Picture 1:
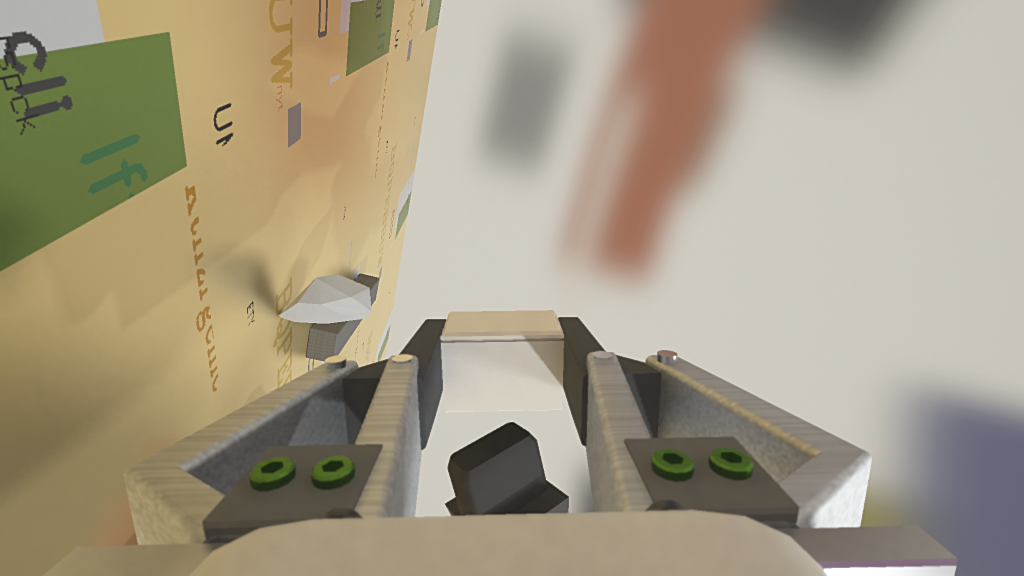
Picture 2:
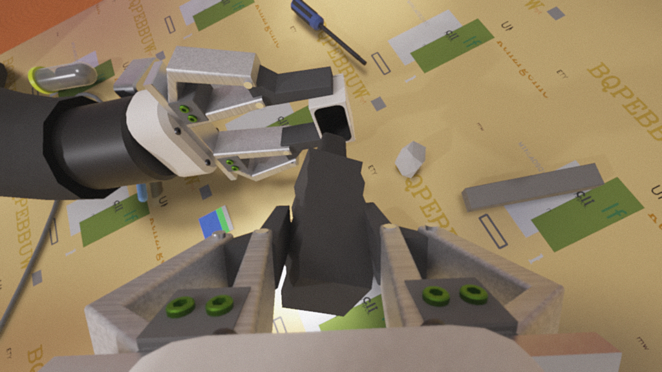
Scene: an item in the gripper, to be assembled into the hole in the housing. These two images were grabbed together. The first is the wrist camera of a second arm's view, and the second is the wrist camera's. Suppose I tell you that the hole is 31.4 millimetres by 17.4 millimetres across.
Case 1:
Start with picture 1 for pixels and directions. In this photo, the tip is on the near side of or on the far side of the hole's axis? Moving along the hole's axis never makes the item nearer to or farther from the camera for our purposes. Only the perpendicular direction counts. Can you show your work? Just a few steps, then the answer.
Picture 1: tip at (490, 444), hole at (503, 394)
Picture 2: tip at (327, 150), hole at (333, 126)
Let g be the gap along the axis, d the offset away from picture 1's camera, and s the offset to the right in picture 1
s ≈ -4.4 mm
In picture 1 it looks 15.7 mm out along the axis: 0.89 g - 0.47 d - 0.01 s = 15.7
In picture 2 it looks -4.7 mm across the axis (right is positive): 0.99 d - 0.15 s = -4.7
Solving: g = 14.7 mm, d = -5.4 mm
Answer: near side
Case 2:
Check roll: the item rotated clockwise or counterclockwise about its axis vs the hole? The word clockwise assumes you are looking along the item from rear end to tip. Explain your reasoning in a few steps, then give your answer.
Across its tip, its midline runs from (456, 464) to (521, 426)
Matched to the hole, that would run from (452, 452) to (528, 437)
So it's rolled about 32° clockwise
Answer: clockwise
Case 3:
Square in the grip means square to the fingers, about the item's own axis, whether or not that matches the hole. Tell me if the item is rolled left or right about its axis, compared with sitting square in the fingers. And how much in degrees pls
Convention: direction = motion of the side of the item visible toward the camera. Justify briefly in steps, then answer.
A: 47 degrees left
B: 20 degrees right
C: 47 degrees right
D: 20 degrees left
Across its tip, its midline runs from (456, 464) to (521, 426)
Square in the fingers, that would run from (452, 457) to (527, 432)
So it's rolled about 20° right
Answer: B
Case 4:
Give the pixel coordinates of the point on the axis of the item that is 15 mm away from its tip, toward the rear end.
(500, 483)
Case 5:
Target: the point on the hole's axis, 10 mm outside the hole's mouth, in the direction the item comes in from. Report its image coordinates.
(503, 422)
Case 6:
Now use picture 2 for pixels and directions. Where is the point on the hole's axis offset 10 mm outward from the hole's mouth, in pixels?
(334, 138)
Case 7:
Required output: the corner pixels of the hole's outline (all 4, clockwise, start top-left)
(313, 110), (342, 104), (351, 139), (326, 144)
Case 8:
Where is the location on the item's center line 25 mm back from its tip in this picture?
(326, 179)
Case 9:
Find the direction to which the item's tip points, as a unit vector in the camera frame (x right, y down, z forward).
[0.01, -0.72, 0.70]
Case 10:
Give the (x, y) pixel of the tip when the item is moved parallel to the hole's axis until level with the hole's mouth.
(326, 132)
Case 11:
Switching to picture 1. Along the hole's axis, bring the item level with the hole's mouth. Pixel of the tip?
(489, 403)
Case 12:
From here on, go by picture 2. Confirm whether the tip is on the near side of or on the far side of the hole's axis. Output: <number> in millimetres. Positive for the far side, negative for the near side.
+5.3
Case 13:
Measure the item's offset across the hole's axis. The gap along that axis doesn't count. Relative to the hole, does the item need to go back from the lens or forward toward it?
Forward toward the lens, 5.3 mm.
